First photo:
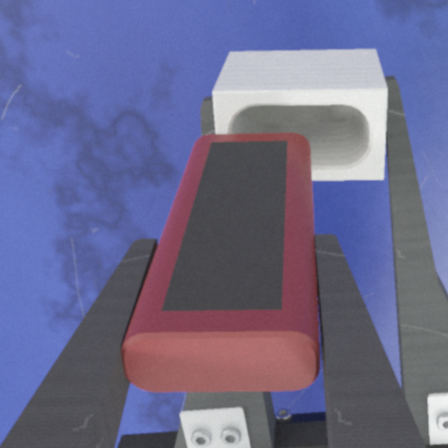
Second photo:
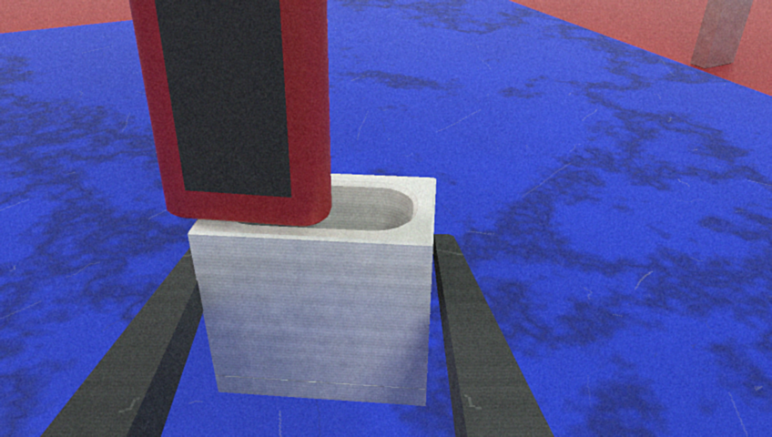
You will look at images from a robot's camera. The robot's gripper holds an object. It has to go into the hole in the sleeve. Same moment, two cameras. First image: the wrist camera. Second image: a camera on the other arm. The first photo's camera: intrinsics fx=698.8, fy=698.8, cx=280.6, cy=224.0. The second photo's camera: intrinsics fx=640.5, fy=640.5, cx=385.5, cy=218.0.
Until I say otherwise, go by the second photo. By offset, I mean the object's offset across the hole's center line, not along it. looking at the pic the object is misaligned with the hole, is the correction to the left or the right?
to the right

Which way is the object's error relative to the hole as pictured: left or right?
Left

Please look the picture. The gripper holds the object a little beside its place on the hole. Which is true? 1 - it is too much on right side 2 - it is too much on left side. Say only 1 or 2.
2
